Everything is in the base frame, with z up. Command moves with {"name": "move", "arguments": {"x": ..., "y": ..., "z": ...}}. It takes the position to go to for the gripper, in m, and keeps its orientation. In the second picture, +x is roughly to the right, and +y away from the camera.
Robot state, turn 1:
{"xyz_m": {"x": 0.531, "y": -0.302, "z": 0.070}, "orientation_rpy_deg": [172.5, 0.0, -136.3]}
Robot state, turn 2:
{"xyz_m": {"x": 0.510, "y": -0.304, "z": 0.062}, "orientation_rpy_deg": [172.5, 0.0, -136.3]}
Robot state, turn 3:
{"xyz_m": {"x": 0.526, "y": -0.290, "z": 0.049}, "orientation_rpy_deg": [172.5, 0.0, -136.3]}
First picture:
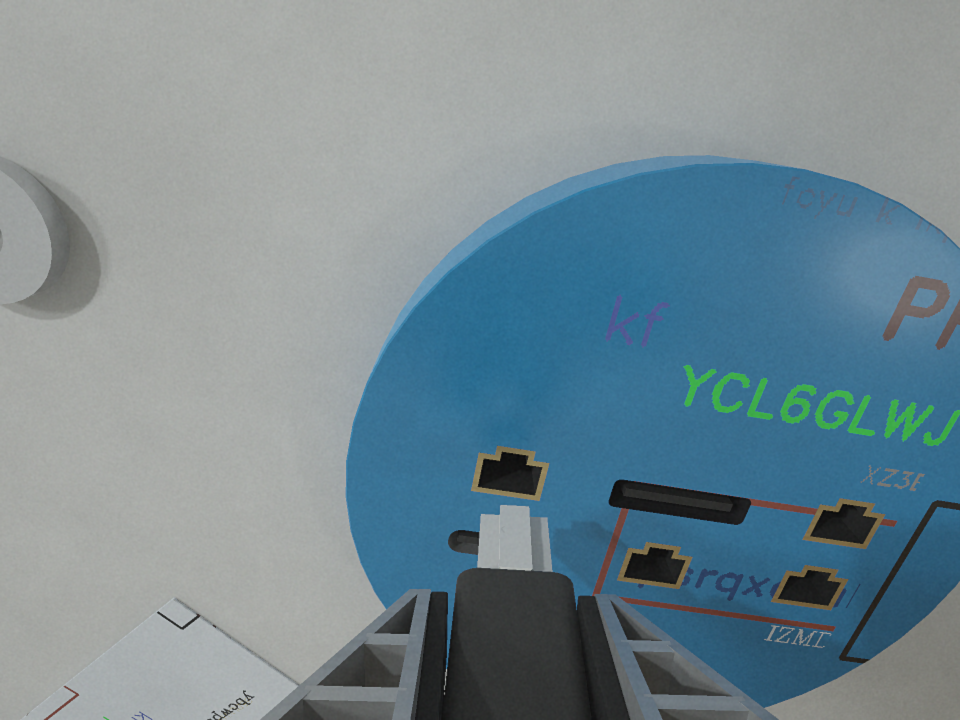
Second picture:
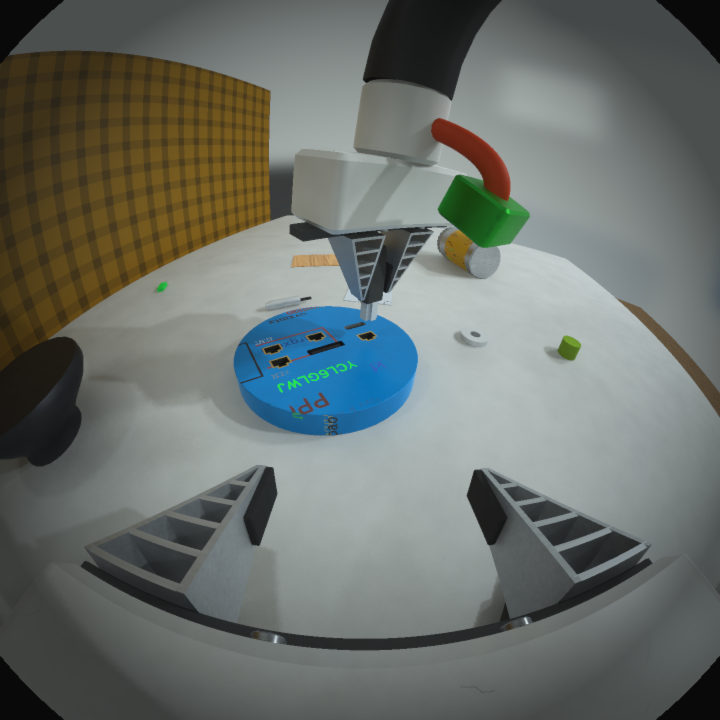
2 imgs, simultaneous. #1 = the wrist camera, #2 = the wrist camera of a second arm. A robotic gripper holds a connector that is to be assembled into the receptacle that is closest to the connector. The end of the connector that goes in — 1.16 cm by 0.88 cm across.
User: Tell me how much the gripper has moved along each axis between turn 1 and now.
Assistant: {"x": -0.005, "y": 0.012, "z": -0.021}

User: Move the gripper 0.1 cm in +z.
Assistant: {"name": "move", "arguments": {"x": 0.526, "y": -0.290, "z": 0.050}}
